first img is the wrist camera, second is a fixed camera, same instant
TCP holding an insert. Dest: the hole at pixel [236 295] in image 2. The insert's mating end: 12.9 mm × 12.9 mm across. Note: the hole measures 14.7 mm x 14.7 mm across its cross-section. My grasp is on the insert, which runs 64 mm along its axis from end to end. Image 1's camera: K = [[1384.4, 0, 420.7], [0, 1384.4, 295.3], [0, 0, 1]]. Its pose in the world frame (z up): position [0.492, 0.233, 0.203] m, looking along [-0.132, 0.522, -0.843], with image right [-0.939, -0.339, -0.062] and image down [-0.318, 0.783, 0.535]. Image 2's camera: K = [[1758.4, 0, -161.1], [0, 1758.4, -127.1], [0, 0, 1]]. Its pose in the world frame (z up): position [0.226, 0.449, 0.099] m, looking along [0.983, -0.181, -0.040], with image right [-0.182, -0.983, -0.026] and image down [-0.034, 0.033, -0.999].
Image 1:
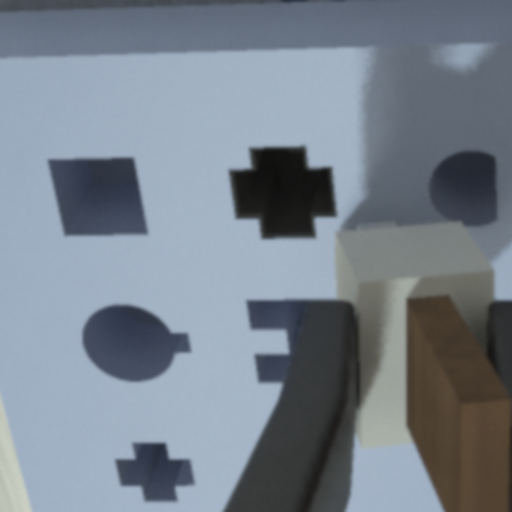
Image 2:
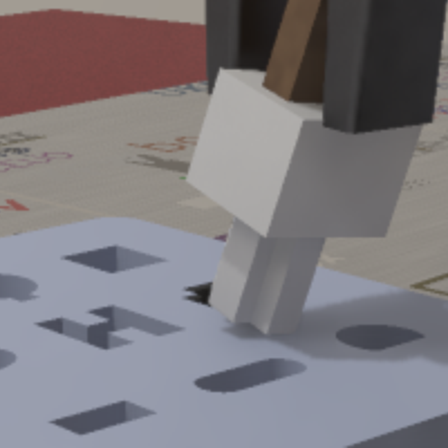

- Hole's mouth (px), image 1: [283, 193]
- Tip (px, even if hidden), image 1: [375, 260]
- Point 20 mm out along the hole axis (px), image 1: [262, 261]
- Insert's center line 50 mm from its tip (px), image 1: [454, 414]
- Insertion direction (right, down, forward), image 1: [0.06, -0.53, 0.84]
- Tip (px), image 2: [251, 312]
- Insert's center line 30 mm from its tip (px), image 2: [310, 129]
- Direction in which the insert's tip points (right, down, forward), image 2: [-0.24, 0.95, 0.21]
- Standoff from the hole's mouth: 2.2 mm
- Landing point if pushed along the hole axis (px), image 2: [251, 327]
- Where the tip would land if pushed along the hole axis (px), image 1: [377, 253]

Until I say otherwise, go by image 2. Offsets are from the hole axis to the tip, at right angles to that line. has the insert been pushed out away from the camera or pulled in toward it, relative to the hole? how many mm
pulled in toward the camera, 17.2 mm

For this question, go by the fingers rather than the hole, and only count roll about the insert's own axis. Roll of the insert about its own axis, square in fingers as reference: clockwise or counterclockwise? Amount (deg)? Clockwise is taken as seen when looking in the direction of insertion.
0°

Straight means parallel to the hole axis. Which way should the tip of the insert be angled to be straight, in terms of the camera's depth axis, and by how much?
Toward the camera, 7°

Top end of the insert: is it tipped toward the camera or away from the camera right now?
toward

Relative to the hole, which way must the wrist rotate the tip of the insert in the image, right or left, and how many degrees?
Right, 17 degrees

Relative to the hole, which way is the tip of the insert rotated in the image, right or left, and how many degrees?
Left, 17 degrees

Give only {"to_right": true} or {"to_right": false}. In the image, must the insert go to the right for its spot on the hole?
{"to_right": false}

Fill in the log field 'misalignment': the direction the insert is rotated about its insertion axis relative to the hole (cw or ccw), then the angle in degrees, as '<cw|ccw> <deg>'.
cw 4

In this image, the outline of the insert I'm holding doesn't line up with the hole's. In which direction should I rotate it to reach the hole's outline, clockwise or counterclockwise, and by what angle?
Counterclockwise, 4°.

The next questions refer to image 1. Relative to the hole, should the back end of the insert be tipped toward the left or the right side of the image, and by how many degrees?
Toward the left side, 14 degrees

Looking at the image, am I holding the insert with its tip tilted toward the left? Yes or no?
Yes

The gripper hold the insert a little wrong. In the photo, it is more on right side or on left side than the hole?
Right side

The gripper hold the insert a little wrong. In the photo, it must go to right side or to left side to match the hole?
Left side
